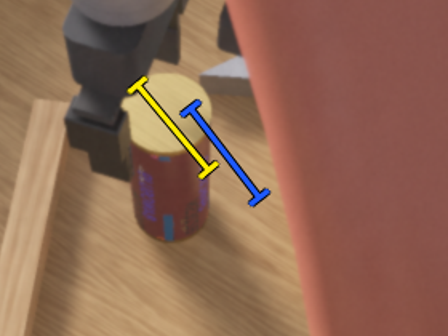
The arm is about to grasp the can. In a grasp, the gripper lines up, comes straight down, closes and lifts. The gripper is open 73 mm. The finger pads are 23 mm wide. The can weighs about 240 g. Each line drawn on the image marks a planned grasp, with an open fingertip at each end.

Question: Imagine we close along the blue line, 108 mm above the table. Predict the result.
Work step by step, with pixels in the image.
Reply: Open fingertips: (190, 108) and (259, 197)
Way in: a finger hits the can at (193, 81).
Answer: A finger hits the can on the way in.
